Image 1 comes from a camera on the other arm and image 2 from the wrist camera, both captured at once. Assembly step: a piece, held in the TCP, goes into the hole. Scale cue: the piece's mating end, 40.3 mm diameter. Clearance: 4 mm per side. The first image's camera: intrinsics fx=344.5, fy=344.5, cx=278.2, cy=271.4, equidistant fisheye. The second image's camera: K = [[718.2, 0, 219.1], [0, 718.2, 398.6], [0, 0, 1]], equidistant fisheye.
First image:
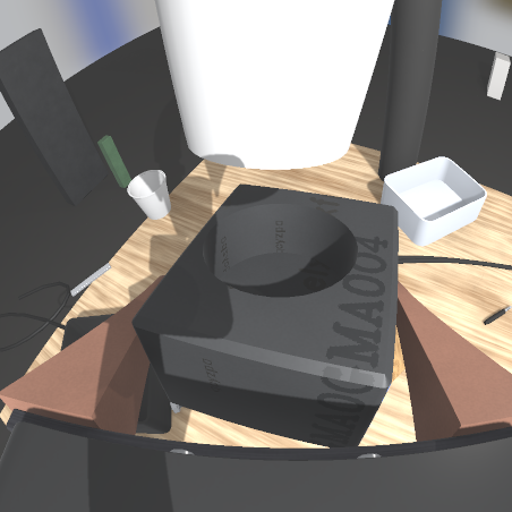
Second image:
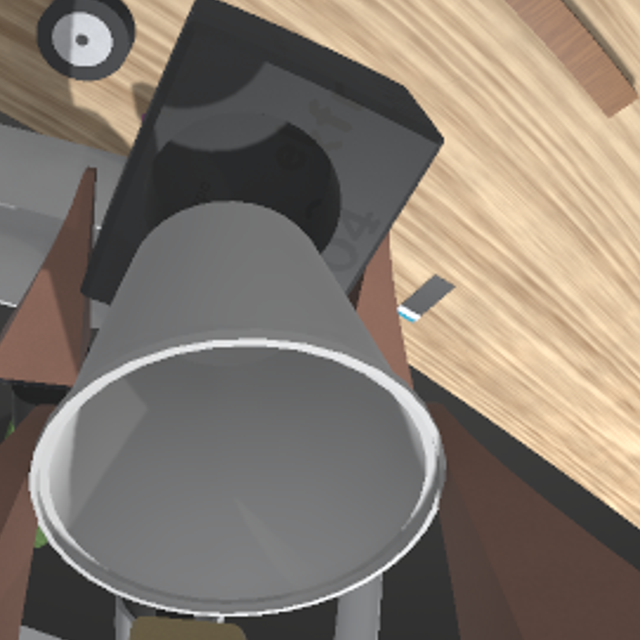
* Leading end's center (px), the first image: [268, 136]
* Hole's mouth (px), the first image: [280, 242]
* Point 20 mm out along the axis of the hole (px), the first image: [280, 184]
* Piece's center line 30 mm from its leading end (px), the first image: [272, 17]
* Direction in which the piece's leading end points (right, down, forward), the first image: [-0.04, 0.75, 0.66]
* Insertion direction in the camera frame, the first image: [0.00, 0.76, 0.65]
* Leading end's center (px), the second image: [226, 290]
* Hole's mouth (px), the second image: [242, 205]
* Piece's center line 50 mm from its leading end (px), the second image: [237, 472]
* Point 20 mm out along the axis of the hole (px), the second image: [243, 244]
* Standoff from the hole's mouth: 35 mm
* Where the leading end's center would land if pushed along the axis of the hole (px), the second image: [227, 214]
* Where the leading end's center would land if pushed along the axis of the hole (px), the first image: [270, 247]
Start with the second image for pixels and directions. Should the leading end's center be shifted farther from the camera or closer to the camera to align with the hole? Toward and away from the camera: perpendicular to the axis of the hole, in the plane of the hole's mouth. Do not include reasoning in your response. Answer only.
Closer
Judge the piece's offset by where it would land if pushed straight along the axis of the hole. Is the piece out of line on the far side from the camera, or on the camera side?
On the far side from the camera, 3 mm.
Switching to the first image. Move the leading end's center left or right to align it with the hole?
Right
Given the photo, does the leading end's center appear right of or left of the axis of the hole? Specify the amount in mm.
Left, 3 mm
